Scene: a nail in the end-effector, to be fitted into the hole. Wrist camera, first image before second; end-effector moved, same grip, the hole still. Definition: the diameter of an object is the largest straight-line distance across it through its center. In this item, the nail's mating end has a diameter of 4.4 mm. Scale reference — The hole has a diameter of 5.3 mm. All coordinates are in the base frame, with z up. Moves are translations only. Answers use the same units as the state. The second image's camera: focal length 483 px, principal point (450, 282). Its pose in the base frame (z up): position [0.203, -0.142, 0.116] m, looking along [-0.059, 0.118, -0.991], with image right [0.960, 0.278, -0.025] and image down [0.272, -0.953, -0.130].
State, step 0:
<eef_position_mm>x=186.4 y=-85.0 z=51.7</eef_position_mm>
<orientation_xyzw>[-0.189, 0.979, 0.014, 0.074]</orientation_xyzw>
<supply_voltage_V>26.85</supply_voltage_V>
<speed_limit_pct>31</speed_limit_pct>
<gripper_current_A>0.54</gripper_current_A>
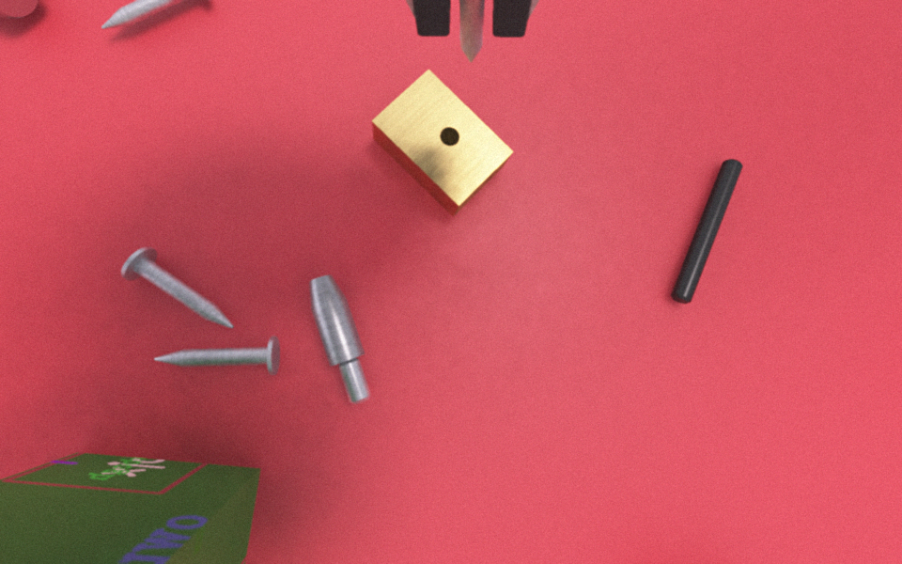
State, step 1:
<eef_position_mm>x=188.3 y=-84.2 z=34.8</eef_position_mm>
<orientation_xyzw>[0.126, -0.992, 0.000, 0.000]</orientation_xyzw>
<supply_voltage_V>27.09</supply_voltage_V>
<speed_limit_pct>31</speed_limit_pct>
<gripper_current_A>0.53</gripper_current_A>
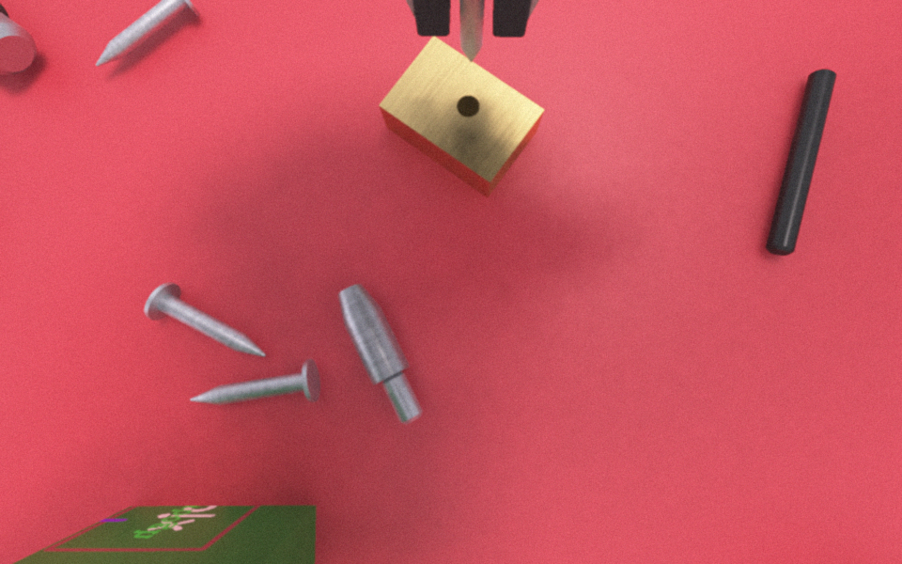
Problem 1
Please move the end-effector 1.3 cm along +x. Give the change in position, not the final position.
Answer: x=13.0 y=0.0 z=0.0
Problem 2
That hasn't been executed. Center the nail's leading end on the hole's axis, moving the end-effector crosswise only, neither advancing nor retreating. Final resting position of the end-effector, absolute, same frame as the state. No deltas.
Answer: x=189.2 y=-89.2 z=34.8
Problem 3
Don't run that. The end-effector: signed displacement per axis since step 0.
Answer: x=1.9 y=0.8 z=-16.9
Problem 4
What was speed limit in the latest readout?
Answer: 31%
